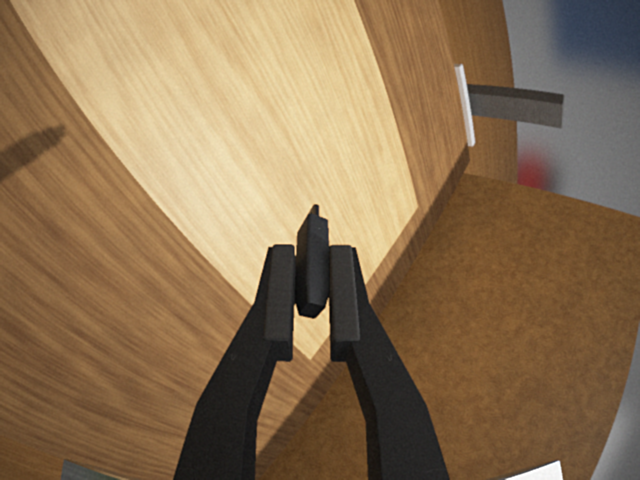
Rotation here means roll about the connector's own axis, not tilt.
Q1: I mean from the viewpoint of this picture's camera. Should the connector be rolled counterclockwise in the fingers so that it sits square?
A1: Yes
